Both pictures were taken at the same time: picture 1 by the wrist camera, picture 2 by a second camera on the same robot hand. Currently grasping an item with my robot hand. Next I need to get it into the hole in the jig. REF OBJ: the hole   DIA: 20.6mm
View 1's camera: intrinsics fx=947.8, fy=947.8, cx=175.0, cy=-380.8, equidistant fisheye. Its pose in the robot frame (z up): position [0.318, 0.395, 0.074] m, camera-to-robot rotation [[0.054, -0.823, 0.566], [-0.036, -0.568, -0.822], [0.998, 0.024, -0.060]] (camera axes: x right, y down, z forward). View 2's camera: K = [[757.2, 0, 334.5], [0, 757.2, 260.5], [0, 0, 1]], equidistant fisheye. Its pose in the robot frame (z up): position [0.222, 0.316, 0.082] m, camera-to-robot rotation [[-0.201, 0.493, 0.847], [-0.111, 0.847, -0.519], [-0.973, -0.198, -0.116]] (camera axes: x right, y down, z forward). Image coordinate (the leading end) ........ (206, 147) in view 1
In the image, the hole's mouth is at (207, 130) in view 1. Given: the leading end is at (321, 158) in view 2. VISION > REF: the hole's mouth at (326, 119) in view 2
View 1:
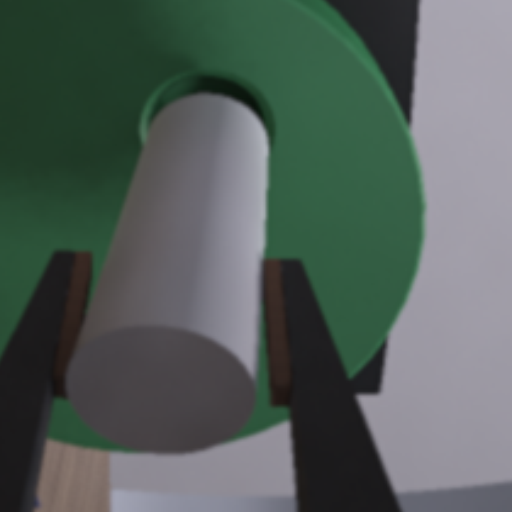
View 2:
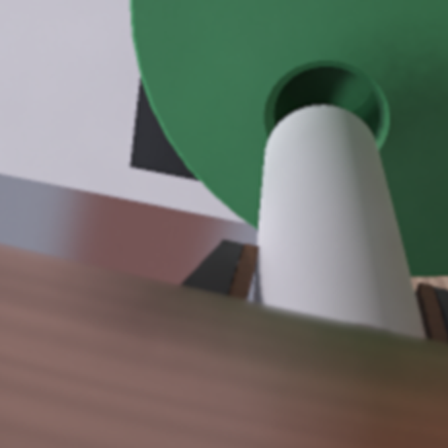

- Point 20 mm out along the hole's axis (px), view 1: (204, 173)
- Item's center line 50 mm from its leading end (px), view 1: (174, 321)
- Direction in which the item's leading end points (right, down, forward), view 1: [0.11, 0.10, 0.99]
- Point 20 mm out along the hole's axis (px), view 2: (323, 167)
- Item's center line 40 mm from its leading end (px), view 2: (331, 278)
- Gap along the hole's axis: 13 mm
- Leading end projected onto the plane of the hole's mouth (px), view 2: (324, 128)
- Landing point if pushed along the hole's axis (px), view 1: (208, 121)
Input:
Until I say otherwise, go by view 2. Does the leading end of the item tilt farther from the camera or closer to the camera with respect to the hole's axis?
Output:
Farther
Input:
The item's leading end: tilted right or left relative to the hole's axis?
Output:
Left
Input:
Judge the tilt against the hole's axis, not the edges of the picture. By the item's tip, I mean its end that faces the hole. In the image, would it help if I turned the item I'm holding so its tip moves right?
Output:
Yes
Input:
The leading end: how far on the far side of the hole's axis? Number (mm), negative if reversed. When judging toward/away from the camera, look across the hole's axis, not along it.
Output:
2
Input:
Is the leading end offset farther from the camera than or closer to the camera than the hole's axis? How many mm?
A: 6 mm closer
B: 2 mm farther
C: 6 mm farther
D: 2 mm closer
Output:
B
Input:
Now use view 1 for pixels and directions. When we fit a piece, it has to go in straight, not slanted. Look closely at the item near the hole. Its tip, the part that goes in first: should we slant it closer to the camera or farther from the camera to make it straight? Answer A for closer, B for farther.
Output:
B
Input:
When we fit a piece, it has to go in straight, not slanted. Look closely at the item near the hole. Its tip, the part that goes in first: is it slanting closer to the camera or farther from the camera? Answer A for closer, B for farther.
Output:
A
